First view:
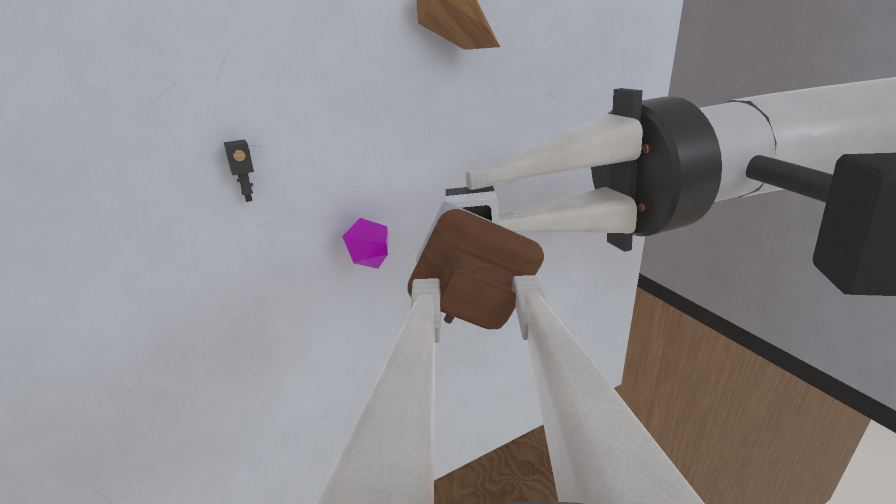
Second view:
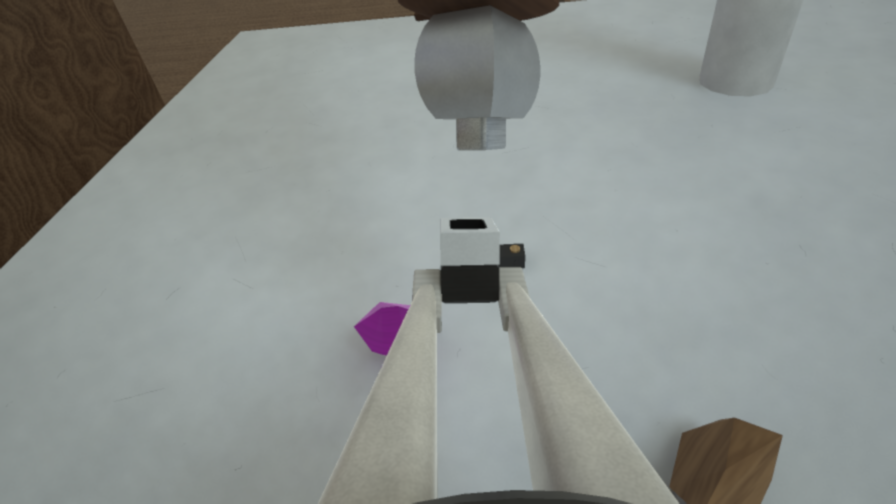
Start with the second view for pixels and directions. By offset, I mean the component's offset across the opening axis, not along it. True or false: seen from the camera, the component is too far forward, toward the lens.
False

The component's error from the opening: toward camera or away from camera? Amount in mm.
Away from camera, 4 mm.

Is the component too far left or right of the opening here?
right

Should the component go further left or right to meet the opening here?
left

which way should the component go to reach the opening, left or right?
left
